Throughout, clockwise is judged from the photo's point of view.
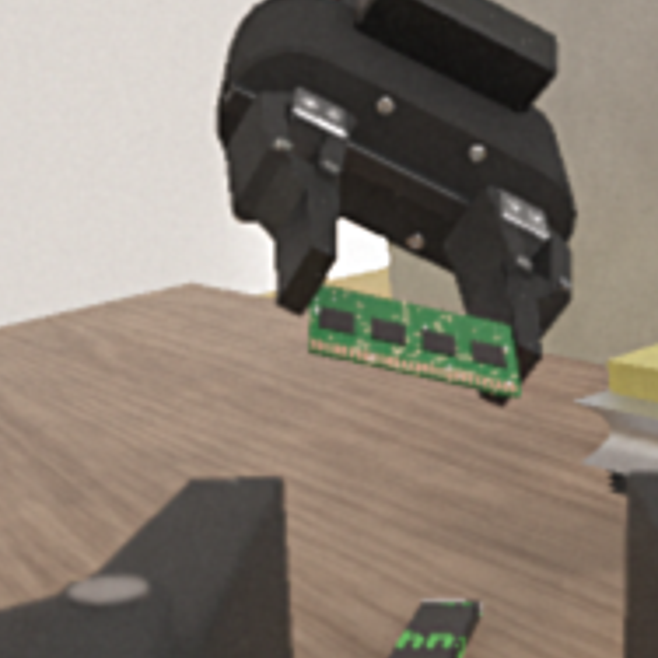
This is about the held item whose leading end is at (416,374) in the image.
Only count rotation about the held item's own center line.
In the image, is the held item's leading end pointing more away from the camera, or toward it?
Toward
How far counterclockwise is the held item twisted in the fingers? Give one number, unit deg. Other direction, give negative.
13.9
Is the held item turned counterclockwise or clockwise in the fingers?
Counterclockwise
